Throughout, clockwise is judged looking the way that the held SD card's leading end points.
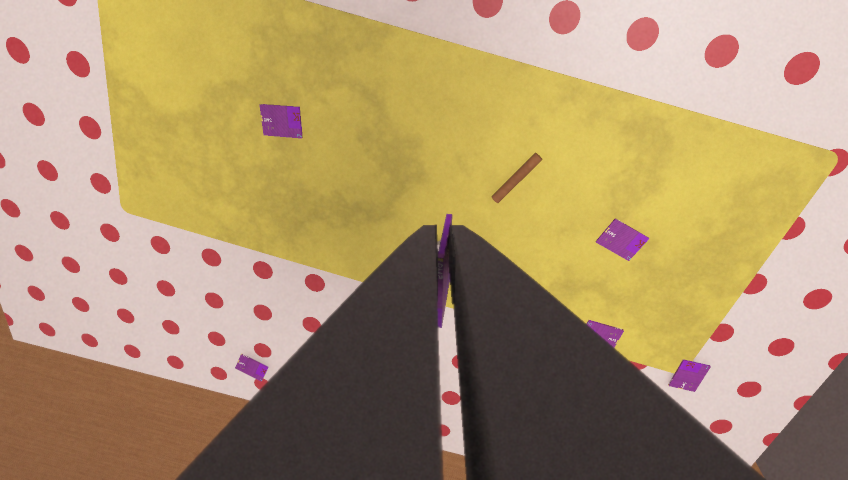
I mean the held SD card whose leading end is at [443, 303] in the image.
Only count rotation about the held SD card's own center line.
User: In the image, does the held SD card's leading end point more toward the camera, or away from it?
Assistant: Away
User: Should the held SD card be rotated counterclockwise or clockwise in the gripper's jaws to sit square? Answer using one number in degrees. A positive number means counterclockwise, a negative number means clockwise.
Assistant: +8.6
